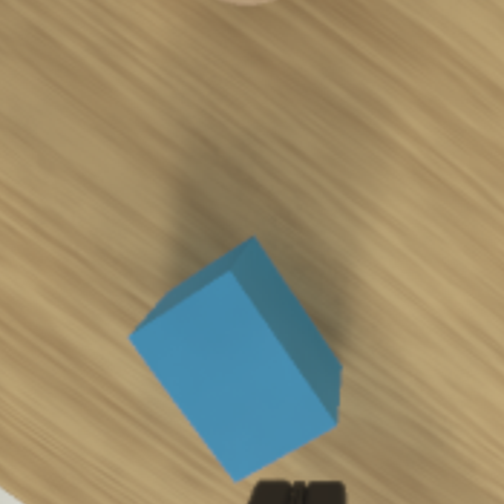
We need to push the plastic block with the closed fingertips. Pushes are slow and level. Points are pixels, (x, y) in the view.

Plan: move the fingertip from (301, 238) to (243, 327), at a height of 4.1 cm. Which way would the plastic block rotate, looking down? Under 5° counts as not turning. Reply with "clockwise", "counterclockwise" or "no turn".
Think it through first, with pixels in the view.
In the view, it goes mostly down.
The center of mass is at (244, 353). Projected to the push's height, it's at (240, 362).
The push's line passes left of the center of mass.
Pushing down, left of the center of mass, turns it counterclockwise.
Answer: counterclockwise
